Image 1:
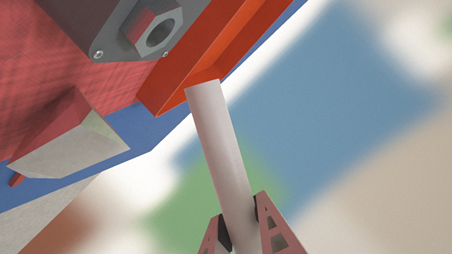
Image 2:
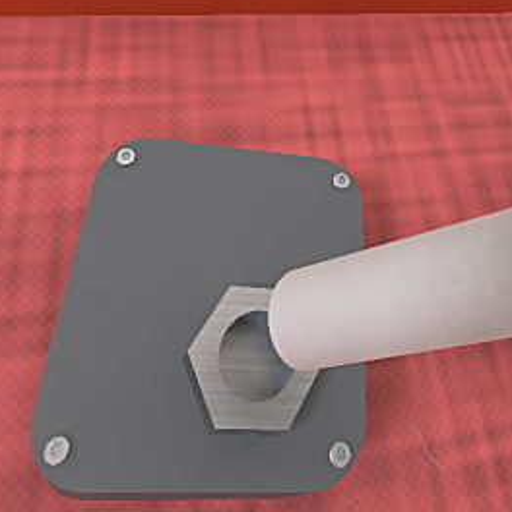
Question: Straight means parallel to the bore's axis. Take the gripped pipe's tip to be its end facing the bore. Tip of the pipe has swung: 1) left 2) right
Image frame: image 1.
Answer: 2

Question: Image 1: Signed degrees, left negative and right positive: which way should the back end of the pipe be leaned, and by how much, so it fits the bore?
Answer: +27°

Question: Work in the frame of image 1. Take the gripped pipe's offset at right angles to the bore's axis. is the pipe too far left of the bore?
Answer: yes

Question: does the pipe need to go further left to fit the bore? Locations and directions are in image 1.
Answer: no

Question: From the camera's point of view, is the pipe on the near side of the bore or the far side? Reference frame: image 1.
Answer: The far side.

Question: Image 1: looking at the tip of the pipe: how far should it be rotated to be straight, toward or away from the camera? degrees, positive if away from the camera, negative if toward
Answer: +8°

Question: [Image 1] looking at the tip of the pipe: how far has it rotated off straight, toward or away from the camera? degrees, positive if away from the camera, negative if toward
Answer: -8°

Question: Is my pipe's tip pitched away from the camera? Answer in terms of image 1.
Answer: No.
